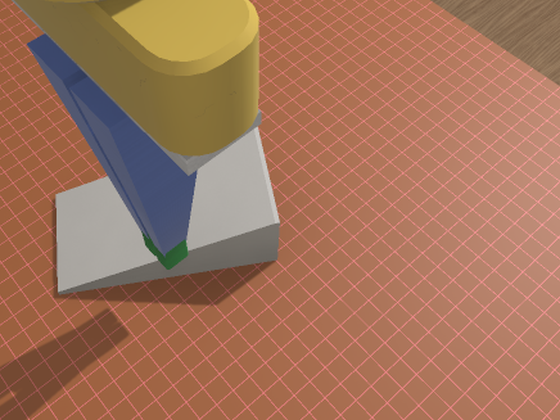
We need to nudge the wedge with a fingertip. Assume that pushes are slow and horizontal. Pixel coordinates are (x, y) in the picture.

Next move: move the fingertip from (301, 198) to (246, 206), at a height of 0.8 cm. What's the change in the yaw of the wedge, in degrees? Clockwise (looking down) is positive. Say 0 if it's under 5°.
0
